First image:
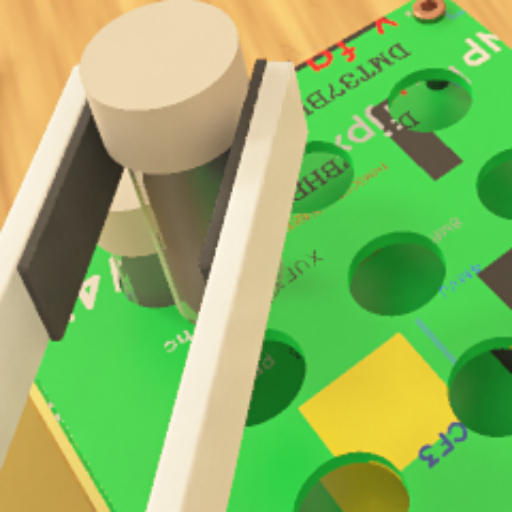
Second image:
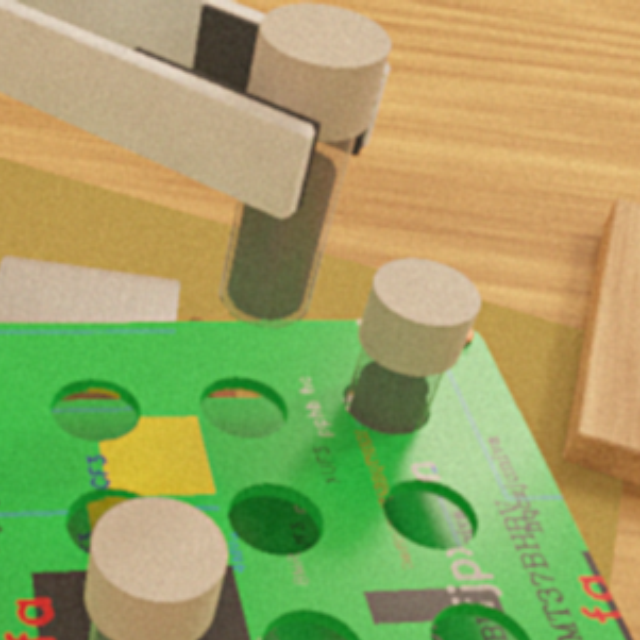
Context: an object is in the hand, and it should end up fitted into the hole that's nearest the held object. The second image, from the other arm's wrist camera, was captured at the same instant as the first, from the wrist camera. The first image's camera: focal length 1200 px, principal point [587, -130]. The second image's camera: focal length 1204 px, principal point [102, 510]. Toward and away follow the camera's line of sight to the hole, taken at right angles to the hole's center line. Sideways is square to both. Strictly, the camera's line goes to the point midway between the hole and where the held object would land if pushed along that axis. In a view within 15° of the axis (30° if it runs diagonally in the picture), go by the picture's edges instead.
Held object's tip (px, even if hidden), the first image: [231, 285]
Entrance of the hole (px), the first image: [252, 376]
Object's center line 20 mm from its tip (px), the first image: [201, 188]
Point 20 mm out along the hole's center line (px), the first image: [226, 295]
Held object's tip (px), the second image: [263, 302]
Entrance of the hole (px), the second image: [243, 406]
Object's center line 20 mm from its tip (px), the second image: [288, 192]
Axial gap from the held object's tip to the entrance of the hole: 23.0 mm
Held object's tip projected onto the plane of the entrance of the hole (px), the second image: [238, 409]
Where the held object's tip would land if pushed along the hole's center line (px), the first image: [259, 379]
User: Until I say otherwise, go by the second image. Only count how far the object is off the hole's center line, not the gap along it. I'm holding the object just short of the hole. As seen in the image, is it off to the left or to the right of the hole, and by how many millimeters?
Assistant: To the left, 0.9 mm
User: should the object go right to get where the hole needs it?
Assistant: yes
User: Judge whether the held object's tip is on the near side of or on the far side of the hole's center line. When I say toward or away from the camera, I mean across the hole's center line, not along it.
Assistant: Near side
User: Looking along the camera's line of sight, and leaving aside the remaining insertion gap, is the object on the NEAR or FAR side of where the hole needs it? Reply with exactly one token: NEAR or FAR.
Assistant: NEAR
